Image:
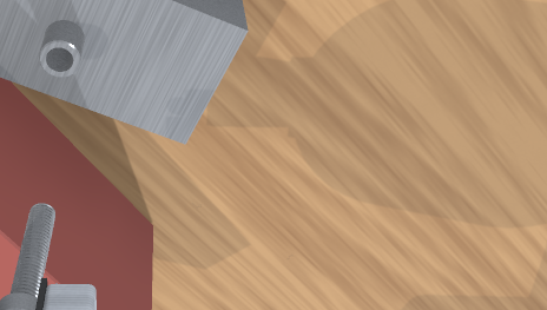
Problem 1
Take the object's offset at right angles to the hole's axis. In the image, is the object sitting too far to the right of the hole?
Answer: Yes
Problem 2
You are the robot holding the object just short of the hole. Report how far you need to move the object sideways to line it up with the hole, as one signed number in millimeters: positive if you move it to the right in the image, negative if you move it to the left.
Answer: -4 mm
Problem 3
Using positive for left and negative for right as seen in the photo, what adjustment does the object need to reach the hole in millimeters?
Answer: +4 mm
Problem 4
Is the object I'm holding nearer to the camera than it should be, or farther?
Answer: It's farther than it should be.
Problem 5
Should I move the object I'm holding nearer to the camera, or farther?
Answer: I should move it nearer.
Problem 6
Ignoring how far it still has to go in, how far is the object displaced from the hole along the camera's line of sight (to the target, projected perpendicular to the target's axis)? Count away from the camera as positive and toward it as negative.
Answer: +15 mm
